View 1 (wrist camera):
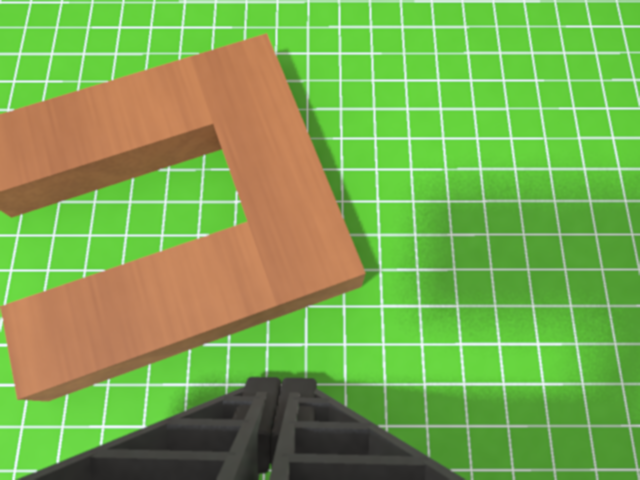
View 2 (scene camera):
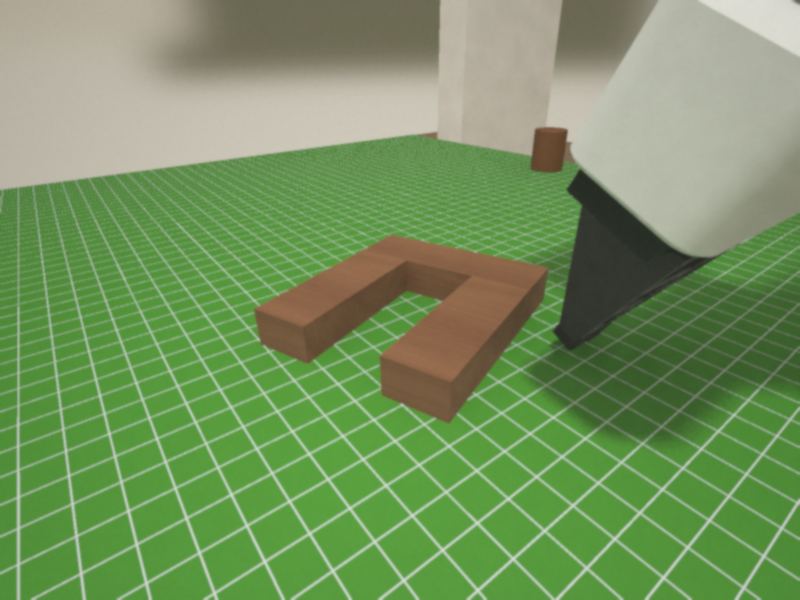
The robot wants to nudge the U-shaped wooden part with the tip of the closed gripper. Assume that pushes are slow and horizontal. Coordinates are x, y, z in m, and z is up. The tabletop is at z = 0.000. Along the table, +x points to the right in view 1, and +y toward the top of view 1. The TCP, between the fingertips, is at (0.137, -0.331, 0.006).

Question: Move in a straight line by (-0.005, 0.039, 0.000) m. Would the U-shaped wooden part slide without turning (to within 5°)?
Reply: No.
